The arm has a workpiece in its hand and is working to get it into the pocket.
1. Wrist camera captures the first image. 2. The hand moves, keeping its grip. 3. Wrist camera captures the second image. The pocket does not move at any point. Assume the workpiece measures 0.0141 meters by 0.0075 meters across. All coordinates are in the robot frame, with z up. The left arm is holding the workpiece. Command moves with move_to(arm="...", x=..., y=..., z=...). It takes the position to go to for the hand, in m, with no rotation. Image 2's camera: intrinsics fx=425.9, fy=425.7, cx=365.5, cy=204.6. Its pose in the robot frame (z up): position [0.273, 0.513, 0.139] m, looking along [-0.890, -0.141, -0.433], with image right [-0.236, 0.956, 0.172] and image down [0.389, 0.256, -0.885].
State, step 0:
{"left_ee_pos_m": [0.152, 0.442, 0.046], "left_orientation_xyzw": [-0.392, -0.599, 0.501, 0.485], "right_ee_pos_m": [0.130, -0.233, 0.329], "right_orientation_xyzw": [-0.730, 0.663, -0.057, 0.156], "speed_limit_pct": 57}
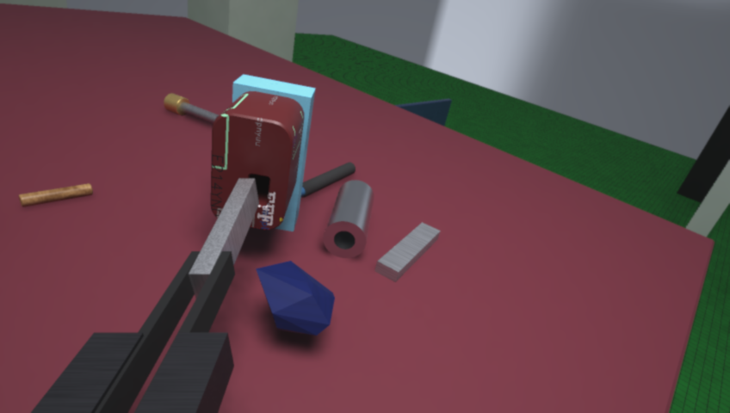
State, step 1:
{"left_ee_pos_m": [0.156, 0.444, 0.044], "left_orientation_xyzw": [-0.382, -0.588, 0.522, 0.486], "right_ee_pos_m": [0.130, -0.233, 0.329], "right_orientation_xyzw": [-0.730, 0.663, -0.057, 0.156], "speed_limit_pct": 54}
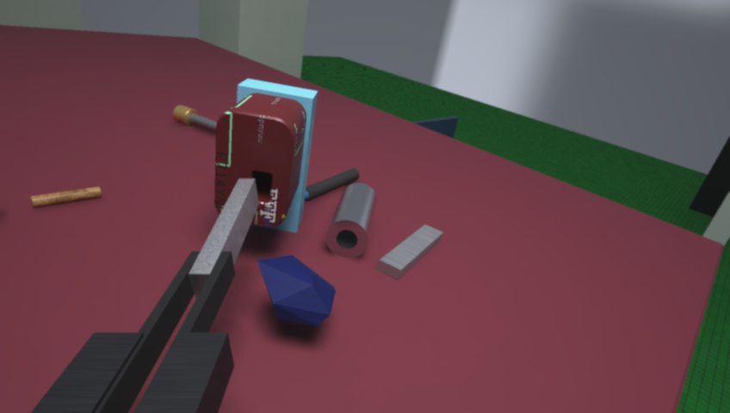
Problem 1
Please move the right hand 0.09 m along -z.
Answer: move_to(arm="right", x=0.130, y=-0.233, z=0.239)
